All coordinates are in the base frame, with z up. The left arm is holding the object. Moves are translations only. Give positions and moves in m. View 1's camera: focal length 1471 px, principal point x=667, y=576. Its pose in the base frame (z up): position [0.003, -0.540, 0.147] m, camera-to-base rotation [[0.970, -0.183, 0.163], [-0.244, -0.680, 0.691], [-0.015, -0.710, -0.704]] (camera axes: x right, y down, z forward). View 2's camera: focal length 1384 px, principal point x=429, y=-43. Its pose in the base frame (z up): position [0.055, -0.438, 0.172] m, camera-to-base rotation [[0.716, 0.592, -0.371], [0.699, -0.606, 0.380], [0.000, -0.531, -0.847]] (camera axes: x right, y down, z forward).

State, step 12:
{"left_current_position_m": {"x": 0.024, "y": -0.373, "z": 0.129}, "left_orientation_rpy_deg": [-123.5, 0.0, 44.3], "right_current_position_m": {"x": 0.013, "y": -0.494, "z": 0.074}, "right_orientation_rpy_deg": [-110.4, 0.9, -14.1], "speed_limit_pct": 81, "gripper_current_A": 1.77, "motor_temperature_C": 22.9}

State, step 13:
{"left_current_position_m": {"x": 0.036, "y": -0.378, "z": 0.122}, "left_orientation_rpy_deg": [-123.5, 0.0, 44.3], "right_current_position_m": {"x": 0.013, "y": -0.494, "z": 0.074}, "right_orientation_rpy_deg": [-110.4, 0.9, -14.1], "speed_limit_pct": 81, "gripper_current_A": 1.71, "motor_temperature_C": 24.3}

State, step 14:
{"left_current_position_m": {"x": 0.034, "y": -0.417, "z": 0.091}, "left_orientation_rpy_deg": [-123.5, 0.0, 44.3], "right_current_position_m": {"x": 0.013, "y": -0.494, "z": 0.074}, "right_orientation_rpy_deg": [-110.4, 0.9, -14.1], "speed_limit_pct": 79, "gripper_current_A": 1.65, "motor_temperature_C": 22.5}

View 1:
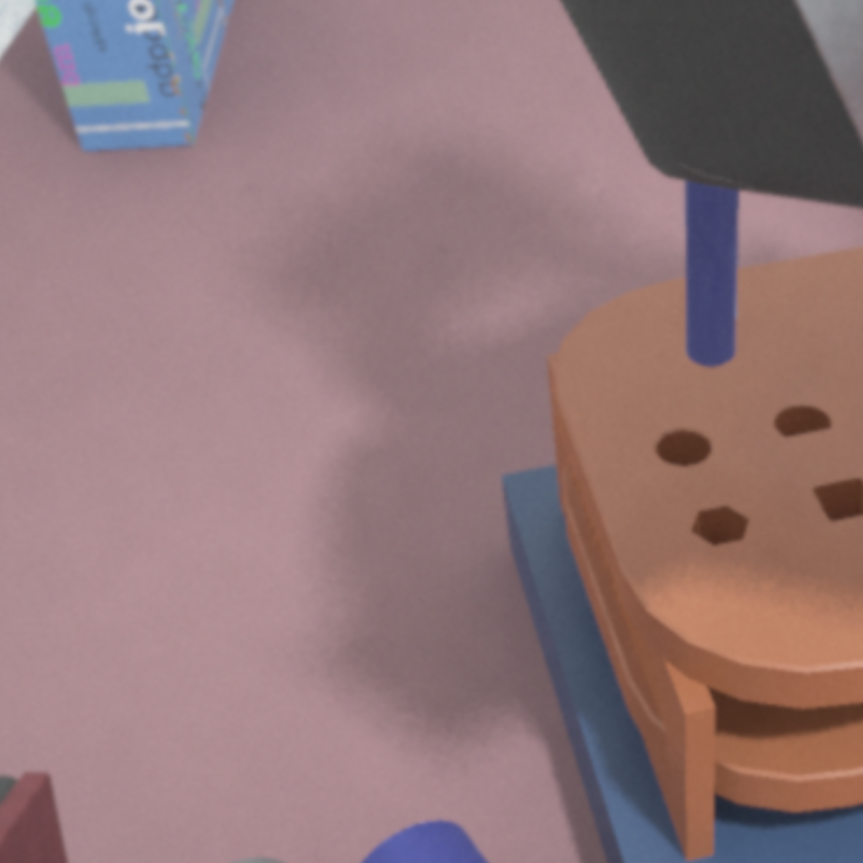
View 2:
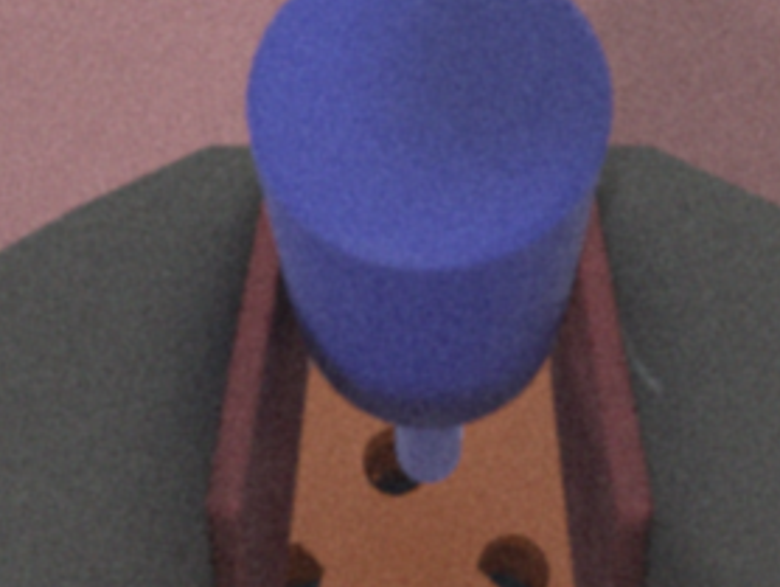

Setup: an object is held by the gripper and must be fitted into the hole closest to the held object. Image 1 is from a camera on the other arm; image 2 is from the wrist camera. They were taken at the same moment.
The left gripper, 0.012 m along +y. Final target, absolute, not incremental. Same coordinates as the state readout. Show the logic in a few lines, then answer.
Now at {"x": 0.034, "y": -0.417, "z": 0.091}
Move by {"x": 0.000, "y": 0.012, "z": 0.000}
x: 0.034 + 0.000 = 0.034
y: -0.417 + 0.012 = -0.405
z: 0.091 + 0.000 = 0.091
Answer: {"x": 0.034, "y": -0.405, "z": 0.091}
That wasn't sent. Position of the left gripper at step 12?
{"x": 0.024, "y": -0.373, "z": 0.129}
